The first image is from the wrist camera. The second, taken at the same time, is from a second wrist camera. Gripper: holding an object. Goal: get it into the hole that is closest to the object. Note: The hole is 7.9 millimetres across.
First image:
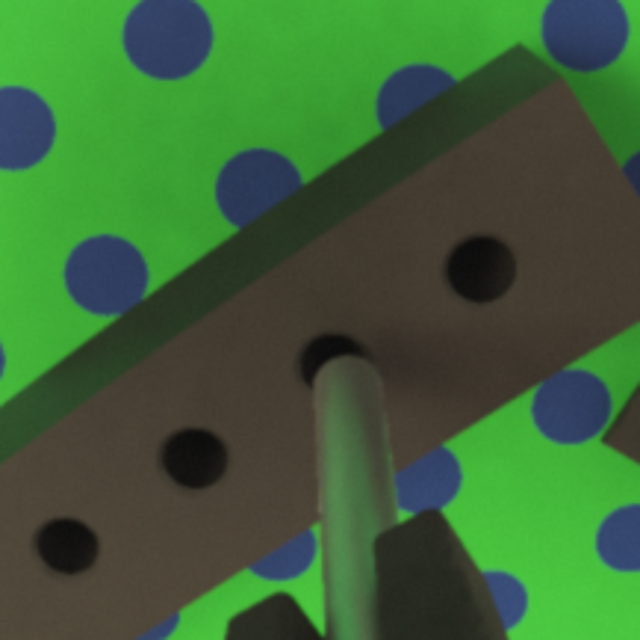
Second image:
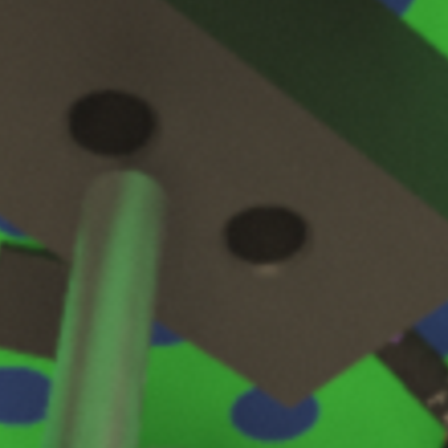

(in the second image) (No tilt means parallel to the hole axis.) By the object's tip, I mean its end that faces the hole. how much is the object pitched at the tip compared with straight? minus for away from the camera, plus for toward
+2°

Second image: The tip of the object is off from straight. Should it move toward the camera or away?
away

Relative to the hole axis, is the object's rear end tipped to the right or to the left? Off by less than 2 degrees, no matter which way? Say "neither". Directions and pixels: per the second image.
left

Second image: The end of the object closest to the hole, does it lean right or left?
It leans right.
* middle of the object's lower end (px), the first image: (347, 386)
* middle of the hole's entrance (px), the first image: (334, 368)
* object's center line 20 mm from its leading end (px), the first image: (356, 482)
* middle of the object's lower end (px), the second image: (126, 201)
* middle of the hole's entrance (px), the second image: (111, 129)
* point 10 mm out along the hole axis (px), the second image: (109, 201)
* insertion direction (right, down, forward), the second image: [0.02, -0.58, 0.81]
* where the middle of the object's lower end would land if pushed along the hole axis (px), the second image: (127, 138)
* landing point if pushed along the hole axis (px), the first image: (346, 358)

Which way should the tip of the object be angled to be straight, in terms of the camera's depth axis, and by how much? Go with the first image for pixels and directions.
Away from the camera, 6°

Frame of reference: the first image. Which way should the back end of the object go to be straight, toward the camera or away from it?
Toward the camera, by 6°.
